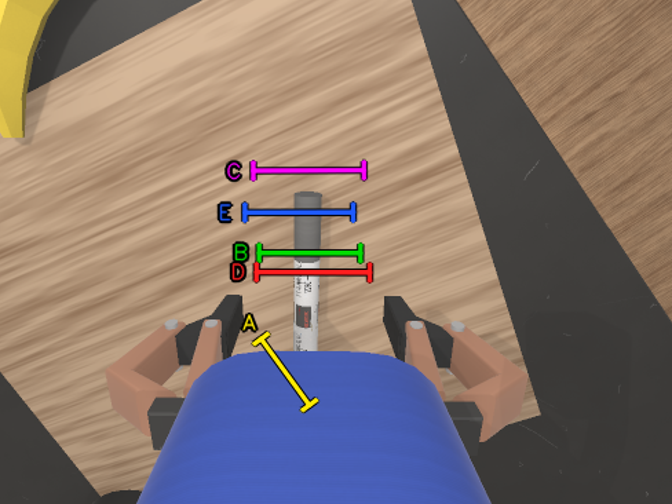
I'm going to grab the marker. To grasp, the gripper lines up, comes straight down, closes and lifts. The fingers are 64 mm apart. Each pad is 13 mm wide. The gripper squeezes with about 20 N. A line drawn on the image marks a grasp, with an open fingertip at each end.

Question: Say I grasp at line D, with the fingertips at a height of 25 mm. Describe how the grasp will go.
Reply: The fingers miss it, and close on air.
